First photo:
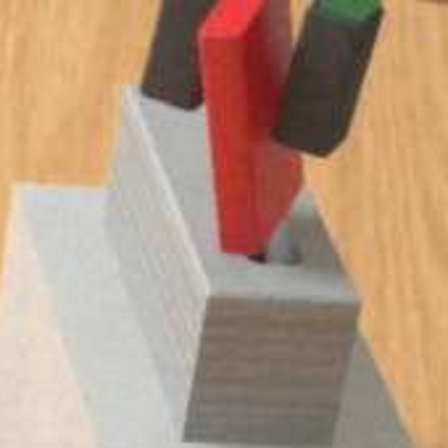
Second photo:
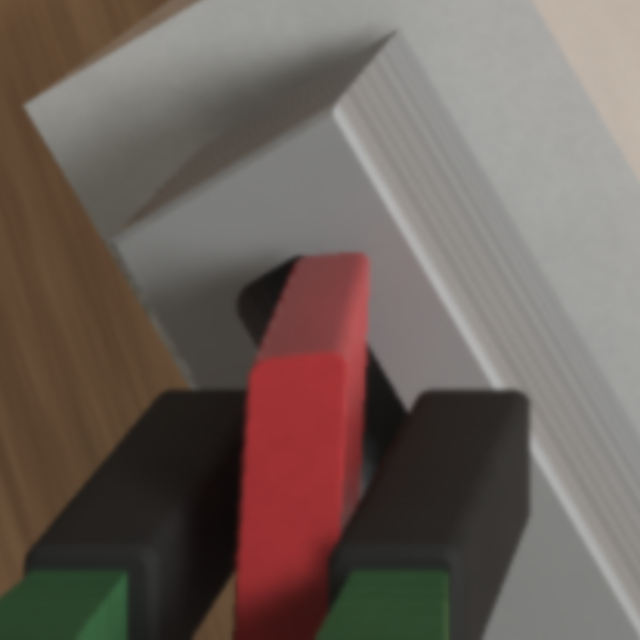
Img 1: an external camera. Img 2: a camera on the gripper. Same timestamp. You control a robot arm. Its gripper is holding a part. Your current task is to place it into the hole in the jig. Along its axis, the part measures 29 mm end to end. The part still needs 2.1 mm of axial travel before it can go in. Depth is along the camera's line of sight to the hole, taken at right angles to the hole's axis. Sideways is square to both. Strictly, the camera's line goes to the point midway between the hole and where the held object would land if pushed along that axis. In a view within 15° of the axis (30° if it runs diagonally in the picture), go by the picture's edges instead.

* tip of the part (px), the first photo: (262, 217)
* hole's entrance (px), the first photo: (262, 230)
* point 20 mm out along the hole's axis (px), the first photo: (291, 76)
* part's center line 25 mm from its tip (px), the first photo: (246, 31)
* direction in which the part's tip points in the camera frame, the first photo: [0.18, 0.72, 0.67]
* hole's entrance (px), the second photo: (333, 380)
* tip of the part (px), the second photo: (325, 381)
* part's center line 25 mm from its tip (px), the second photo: (296, 496)
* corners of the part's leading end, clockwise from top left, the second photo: (293, 256), (371, 250), (359, 508), (278, 518)
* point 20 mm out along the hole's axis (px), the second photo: (244, 537)
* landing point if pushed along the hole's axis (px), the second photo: (333, 367)
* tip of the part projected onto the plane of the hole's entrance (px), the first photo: (259, 233)
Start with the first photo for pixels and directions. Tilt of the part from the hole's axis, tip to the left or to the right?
right
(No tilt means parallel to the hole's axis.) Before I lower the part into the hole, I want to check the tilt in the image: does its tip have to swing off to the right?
No
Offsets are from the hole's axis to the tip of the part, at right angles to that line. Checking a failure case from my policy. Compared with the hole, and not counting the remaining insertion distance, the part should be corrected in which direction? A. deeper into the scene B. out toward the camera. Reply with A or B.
A
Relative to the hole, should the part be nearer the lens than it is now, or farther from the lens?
Farther
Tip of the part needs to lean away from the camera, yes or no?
No
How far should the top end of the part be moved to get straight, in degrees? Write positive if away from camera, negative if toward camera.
+8°
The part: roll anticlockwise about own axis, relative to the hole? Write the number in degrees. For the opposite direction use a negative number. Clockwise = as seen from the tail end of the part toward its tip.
-31
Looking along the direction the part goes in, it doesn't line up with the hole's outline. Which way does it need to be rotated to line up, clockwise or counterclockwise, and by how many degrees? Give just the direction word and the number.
counterclockwise 31
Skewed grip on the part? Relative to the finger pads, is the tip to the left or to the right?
right
